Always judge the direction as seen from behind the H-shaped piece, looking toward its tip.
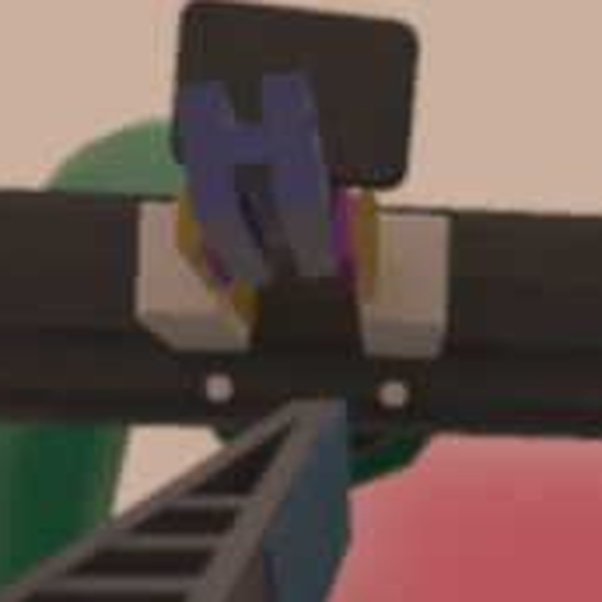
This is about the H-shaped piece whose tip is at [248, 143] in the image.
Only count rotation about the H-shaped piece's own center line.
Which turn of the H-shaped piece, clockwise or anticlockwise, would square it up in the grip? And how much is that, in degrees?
anticlockwise, 9.7°

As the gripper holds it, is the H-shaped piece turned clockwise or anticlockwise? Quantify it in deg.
clockwise, 9.7°

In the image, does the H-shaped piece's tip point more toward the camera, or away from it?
toward
